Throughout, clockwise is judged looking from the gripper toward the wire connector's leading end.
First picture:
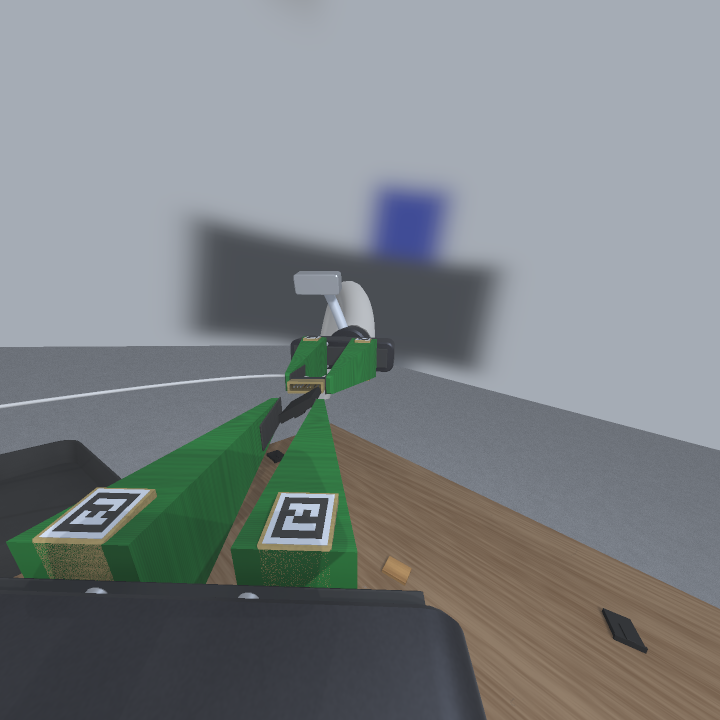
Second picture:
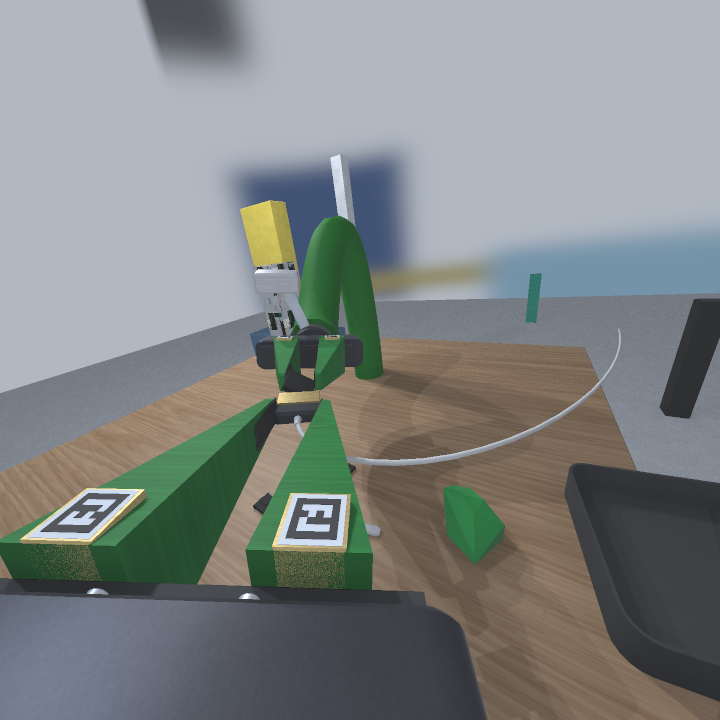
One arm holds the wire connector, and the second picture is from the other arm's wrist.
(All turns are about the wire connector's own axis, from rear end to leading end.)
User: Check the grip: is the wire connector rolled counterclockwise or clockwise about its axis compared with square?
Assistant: Counterclockwise
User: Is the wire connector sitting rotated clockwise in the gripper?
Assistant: No
